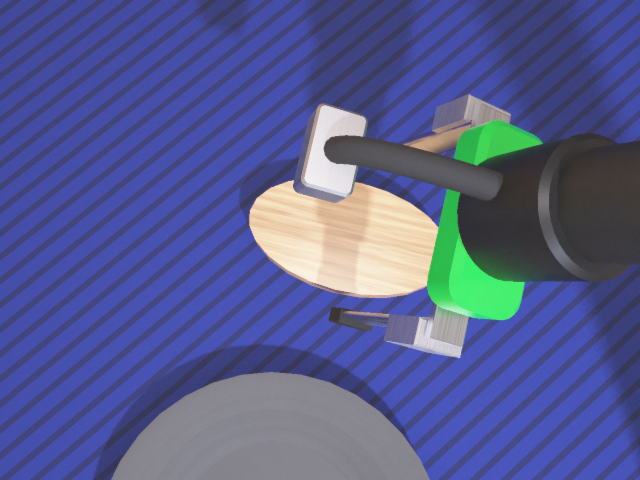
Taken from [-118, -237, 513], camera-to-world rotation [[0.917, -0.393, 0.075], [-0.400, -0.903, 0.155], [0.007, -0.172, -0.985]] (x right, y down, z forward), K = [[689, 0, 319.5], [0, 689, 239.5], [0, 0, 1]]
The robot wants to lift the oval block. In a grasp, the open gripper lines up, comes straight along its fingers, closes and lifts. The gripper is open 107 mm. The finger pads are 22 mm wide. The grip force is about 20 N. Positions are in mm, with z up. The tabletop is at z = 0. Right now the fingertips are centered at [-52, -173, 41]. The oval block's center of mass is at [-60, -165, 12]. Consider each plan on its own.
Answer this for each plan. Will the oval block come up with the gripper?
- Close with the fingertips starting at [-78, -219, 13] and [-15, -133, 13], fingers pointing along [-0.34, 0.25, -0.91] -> Yes.
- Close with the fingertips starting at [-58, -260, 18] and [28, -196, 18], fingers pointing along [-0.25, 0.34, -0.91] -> No.
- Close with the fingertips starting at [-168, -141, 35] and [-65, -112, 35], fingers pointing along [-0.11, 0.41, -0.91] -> No.
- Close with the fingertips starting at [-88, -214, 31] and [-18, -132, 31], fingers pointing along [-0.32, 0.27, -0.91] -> No.
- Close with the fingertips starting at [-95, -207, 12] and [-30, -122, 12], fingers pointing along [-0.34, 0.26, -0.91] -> Yes.
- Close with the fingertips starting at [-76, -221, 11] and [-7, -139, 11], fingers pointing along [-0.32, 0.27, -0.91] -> Yes.
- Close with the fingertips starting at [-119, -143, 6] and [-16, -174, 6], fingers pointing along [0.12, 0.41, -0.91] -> No.
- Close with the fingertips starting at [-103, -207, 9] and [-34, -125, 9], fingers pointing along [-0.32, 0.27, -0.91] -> Yes.
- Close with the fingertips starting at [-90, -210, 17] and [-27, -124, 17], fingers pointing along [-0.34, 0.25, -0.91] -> Yes.
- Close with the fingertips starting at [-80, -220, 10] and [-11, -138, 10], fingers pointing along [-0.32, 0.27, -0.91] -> Yes.
